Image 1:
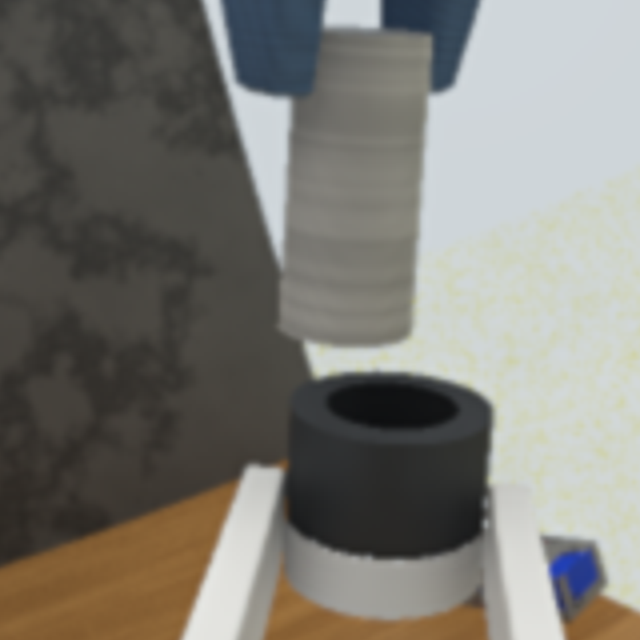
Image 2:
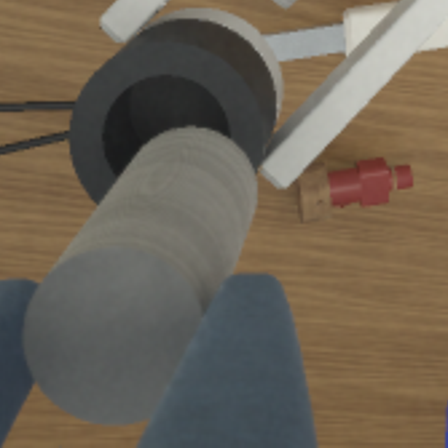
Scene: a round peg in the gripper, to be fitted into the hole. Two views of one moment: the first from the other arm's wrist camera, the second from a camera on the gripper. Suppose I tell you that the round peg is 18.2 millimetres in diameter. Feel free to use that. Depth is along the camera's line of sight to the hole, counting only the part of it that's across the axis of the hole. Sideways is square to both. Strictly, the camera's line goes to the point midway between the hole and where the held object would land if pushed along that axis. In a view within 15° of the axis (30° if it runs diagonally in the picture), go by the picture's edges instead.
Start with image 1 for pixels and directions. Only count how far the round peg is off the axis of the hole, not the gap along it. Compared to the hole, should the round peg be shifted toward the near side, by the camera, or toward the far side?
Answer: Toward the far side, 1 mm.
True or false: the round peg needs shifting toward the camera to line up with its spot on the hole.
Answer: False
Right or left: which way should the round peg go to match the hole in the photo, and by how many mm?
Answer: Right, 7 mm
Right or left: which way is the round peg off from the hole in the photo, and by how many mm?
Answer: Left, 7 mm
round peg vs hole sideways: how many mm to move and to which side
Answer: 7 mm, right
